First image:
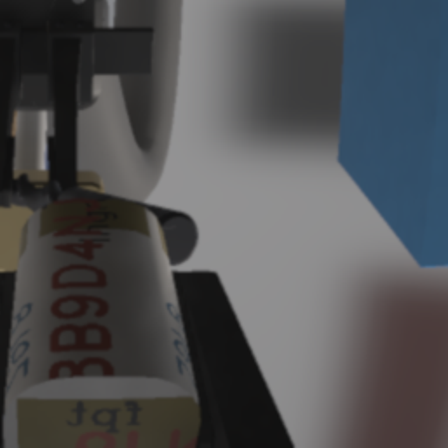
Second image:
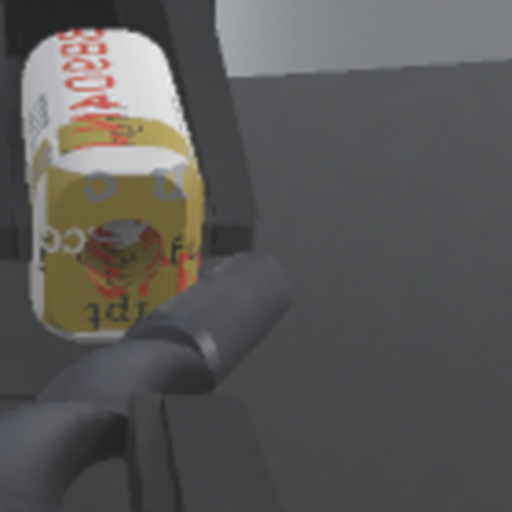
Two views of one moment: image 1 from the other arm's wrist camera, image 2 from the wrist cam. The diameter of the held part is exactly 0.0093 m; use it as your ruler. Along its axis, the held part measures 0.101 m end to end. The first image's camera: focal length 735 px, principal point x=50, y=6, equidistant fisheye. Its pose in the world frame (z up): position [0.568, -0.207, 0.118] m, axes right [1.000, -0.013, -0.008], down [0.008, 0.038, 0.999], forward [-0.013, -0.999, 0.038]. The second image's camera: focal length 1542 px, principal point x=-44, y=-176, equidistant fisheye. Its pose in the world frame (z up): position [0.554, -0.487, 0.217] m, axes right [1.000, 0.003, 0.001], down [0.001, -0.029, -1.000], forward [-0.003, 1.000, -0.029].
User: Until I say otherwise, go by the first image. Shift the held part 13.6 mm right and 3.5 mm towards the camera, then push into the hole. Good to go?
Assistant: No. That move goes the wrong way. Swing the held part's rear end 25° right and 20° towards the camera, pivoting on its leading end. Shift the held part 13.6 mm left and 3.5 mm towards the camera. Then slide it straight in.
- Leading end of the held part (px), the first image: x=177, y=239
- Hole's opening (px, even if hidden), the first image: x=93, y=272
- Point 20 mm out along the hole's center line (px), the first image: x=89, y=204
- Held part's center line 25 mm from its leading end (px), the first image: x=113, y=219
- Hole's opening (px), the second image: x=123, y=254
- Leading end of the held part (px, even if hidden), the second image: x=254, y=289
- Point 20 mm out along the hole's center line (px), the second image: x=140, y=349
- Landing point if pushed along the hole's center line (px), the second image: x=240, y=244
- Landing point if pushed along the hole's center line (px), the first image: x=186, y=276
